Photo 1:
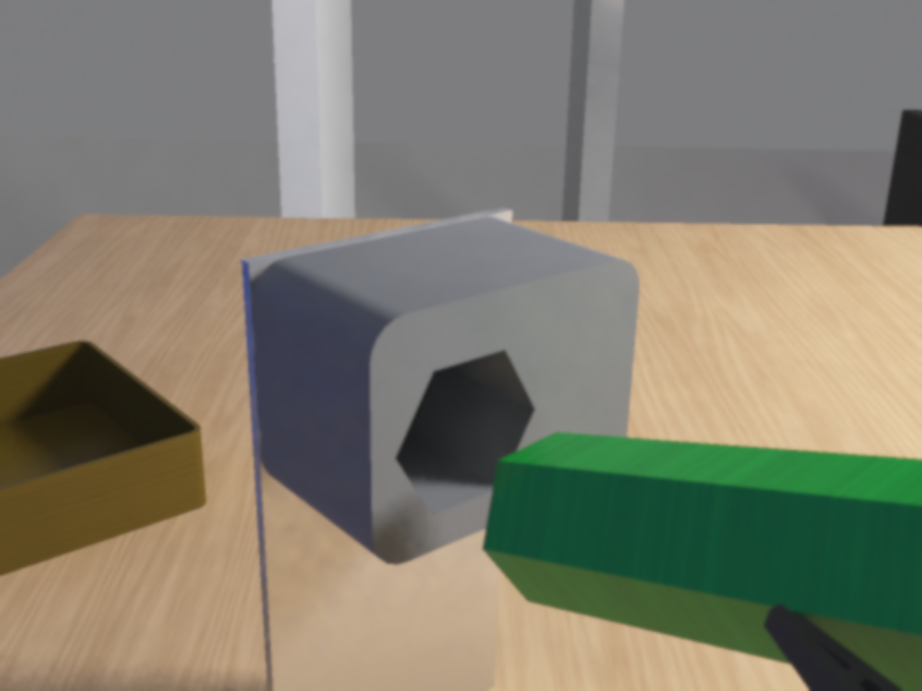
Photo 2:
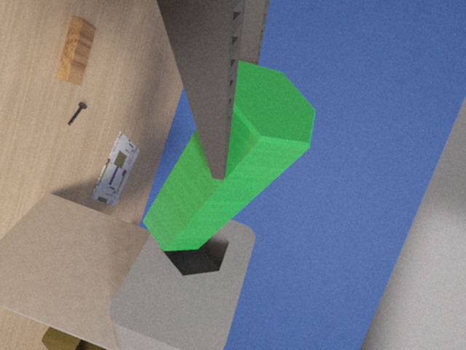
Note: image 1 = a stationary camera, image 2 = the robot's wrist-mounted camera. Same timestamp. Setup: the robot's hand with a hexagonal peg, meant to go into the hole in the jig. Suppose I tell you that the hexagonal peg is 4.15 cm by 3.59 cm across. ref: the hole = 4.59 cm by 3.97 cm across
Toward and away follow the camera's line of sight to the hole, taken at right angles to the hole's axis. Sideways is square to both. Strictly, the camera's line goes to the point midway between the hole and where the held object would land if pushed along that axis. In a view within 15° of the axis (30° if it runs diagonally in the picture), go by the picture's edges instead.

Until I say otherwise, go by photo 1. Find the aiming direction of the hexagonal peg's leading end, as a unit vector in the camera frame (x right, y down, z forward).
[-0.67, 0.01, 0.74]

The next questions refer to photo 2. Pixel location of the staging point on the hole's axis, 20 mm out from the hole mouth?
(199, 228)

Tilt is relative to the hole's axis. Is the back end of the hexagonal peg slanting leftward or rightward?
It slants rightward.

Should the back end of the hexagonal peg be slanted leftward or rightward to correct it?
It should be slanted leftward.

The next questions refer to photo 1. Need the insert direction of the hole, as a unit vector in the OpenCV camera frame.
[-0.63, -0.30, 0.71]

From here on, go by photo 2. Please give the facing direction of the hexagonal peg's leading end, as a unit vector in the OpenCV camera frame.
[-0.44, 0.50, 0.74]

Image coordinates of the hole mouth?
(196, 245)

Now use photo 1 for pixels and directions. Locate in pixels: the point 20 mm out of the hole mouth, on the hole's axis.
(522, 462)

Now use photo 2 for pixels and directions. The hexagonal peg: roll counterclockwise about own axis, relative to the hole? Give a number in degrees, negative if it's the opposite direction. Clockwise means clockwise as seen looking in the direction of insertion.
+2

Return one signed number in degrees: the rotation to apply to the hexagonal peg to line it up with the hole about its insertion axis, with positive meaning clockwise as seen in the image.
2

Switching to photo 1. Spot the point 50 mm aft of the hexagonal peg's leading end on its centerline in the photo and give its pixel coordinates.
(710, 541)

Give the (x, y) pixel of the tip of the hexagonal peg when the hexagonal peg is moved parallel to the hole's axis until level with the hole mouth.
(477, 478)

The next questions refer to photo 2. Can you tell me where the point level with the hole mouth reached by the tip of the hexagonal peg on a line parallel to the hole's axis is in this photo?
(174, 242)

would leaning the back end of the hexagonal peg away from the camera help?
yes

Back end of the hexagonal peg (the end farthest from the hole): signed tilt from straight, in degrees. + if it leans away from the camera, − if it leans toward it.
-9°

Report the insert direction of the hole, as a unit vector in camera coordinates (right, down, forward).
[-0.19, 0.68, 0.71]

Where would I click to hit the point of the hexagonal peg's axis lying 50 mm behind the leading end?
(208, 181)

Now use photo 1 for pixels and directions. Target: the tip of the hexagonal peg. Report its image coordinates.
(538, 515)

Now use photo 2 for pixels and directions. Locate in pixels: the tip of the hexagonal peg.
(176, 221)

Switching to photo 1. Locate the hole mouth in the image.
(468, 432)

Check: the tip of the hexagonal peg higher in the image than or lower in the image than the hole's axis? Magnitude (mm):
lower, 9 mm
